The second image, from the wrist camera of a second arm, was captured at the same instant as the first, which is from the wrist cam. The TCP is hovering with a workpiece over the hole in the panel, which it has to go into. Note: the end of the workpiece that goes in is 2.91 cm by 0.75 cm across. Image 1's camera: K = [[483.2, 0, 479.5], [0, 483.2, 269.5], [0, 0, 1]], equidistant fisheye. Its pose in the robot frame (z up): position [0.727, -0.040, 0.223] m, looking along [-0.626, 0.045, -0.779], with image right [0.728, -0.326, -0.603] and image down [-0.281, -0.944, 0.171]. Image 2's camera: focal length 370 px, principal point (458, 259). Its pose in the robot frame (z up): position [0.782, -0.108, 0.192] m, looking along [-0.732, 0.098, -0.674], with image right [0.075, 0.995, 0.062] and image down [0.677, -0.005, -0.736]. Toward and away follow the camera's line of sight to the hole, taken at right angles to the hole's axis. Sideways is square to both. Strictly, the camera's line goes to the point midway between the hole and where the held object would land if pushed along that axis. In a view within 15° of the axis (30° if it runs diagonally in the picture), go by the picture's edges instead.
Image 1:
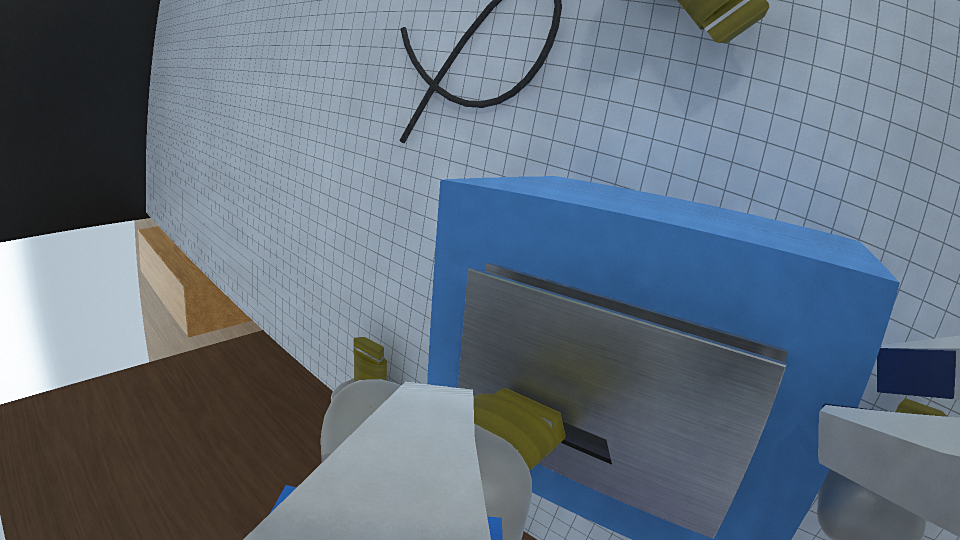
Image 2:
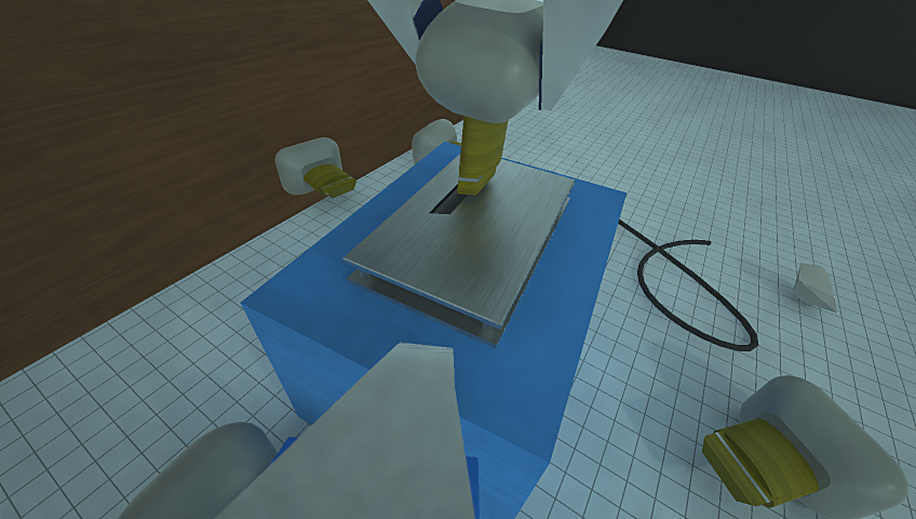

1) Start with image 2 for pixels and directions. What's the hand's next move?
Shift the workpiece 10.8 mm left and 12.4 mm to the near side. Then slide it straight in.
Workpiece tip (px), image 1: (530, 409)
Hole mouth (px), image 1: (573, 437)
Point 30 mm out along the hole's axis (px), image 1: (522, 484)
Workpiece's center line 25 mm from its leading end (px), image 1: (485, 441)
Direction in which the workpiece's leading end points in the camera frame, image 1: [0.60, -0.15, 0.78]
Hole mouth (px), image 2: (453, 199)
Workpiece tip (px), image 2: (478, 182)
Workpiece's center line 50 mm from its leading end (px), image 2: (494, 66)
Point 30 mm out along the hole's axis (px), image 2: (457, 134)
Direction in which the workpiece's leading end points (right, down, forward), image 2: [-0.08, 0.73, 0.68]
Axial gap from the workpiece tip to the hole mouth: 2.2 mm
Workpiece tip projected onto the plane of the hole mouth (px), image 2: (478, 186)
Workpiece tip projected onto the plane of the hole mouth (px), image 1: (534, 406)

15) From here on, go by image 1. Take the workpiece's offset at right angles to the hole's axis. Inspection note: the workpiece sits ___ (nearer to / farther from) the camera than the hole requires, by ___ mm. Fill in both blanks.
Farther from, 3.8 mm
